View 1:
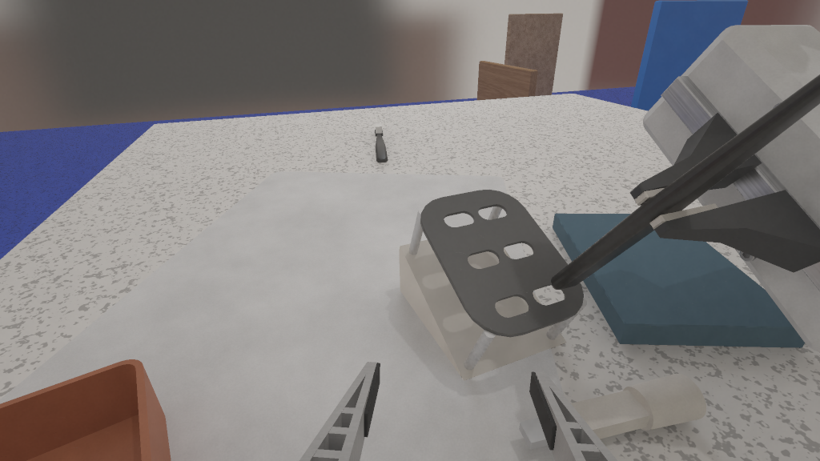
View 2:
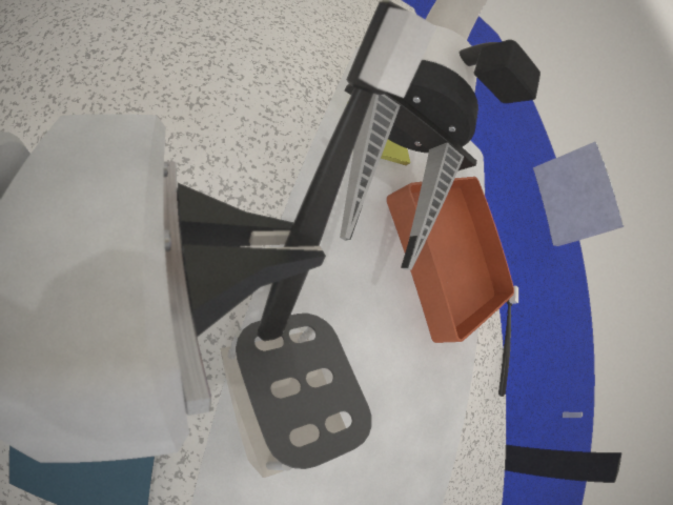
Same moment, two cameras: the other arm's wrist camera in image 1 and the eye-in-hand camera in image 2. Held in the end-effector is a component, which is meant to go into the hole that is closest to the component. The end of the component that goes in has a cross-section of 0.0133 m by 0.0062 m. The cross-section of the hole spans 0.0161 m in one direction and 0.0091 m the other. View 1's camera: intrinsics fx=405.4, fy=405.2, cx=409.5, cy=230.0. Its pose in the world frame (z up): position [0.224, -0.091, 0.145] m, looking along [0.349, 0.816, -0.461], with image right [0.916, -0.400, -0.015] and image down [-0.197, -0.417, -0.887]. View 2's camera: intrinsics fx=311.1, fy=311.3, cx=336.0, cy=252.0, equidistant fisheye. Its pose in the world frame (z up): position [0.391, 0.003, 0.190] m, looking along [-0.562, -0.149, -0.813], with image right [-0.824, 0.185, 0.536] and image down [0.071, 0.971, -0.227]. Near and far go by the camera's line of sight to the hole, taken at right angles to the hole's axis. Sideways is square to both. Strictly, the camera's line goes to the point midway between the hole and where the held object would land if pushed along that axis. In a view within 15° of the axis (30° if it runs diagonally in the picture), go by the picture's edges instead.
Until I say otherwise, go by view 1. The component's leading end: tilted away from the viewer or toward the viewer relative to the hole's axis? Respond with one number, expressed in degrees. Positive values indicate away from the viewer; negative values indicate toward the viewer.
5
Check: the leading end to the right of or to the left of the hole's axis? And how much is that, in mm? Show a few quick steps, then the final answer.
Leading end at (559, 284), hole at (549, 294)
Gap along the axis ≈ 6.4 mm
Pushed straight in, it lands at (553, 292)
Its miss has a component of 2.4 px to the right
Scale that way ≈ 2.43 px/mm
Offset = 2.4 / 2.43 = 1.0 mm
Final answer: 1.0 mm right
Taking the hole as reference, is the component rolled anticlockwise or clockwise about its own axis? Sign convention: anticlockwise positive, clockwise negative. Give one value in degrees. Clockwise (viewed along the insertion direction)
-2
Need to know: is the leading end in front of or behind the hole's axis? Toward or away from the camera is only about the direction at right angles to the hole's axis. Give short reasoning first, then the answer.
View 1: leading end at (559, 284), hole at (549, 294)
View 2: leading end at (268, 337), hole at (269, 341)
Let g be the gap along the axis, d the offset away from view 1's camera, and s the offset to the right in view 1
s ≈ 1.0 mm
In view 1 it looks 5.8 mm out along the axis: 0.66 g + 0.75 d = 5.8
In view 2 it looks 1.2 mm out along the axis: 0.44 g - 0.87 d + 0.22 s = 1.2
Solving: g = 6.4 mm, d = 2.1 mm
Final answer: Behind
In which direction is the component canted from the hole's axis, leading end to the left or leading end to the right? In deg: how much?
9 degrees left
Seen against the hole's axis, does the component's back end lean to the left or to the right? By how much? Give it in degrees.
9 degrees right
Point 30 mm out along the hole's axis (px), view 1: (581, 252)
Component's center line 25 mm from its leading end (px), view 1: (593, 259)
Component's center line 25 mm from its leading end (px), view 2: (279, 306)
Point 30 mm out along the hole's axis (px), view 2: (286, 315)
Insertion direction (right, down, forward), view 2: [-0.42, 0.60, 0.69]
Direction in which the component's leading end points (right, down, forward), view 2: [-0.35, 0.73, 0.59]
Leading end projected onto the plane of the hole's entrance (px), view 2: (265, 342)
